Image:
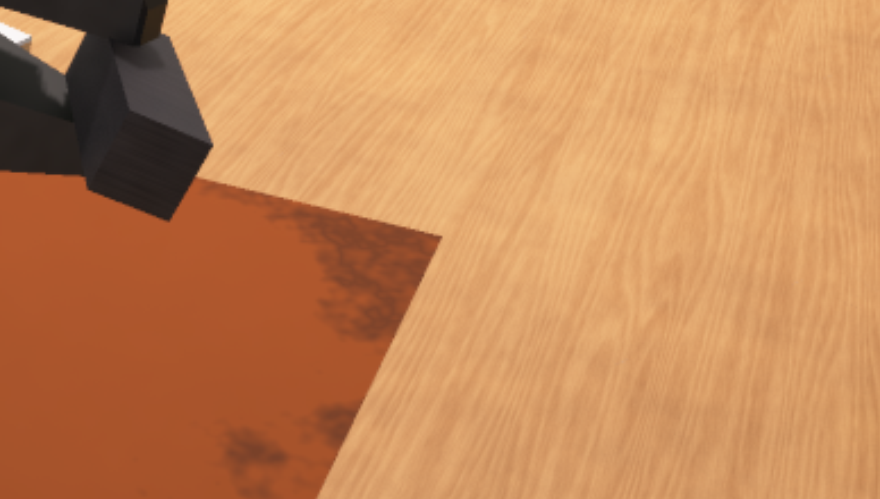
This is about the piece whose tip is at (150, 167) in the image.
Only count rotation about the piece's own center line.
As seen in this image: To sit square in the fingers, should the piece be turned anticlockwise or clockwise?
anticlockwise
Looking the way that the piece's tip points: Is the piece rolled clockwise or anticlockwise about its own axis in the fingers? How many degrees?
anticlockwise, 15°
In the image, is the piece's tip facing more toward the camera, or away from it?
toward
